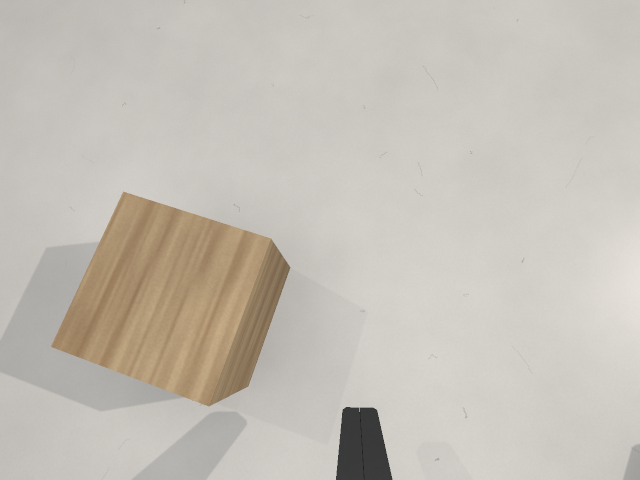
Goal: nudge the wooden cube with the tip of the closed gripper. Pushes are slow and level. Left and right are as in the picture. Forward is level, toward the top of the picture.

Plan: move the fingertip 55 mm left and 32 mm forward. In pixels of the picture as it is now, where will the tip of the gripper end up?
(192, 307)

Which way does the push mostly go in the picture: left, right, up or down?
left

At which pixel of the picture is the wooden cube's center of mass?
(192, 299)

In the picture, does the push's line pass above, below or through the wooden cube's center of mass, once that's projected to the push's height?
Through it

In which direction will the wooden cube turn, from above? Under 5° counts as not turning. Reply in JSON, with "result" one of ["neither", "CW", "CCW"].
{"result": "neither"}
